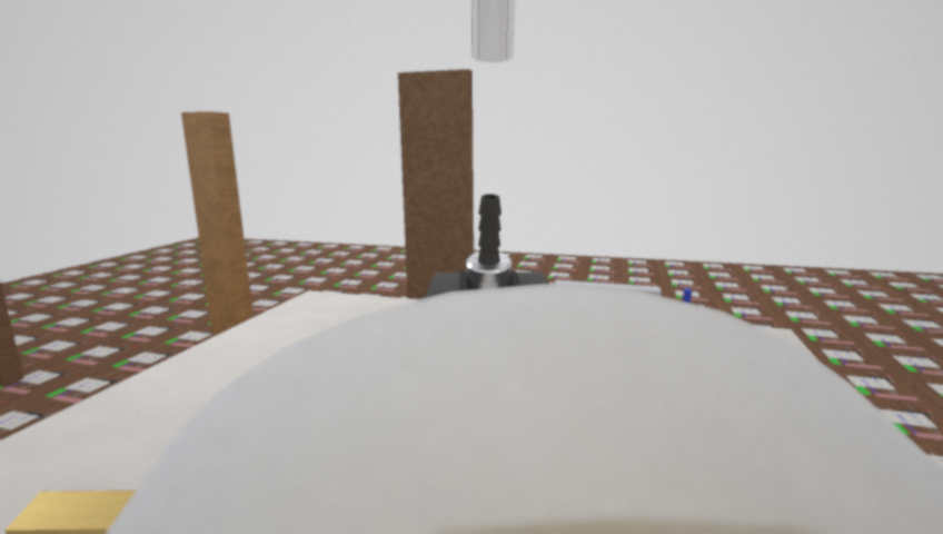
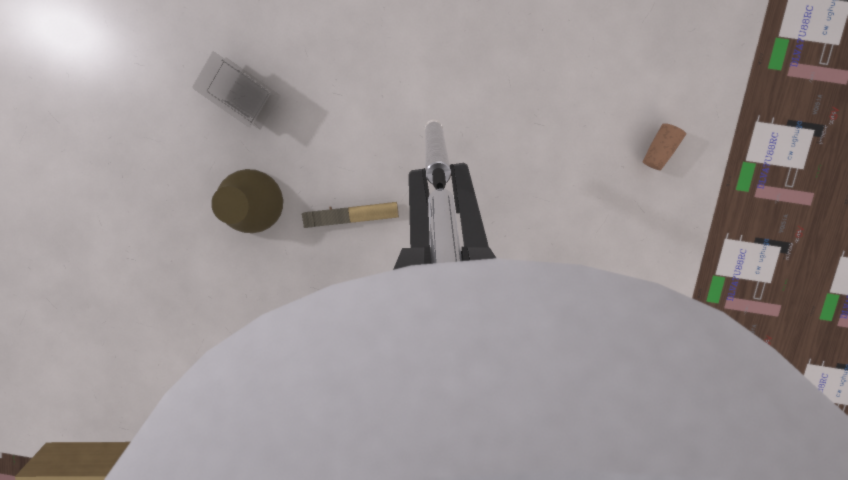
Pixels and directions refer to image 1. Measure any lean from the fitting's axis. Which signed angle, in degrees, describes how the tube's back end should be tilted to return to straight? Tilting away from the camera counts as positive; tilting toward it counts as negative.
+8°
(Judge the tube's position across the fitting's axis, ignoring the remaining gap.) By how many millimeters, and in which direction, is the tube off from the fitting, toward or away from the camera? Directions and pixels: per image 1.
4.9 mm away from the camera
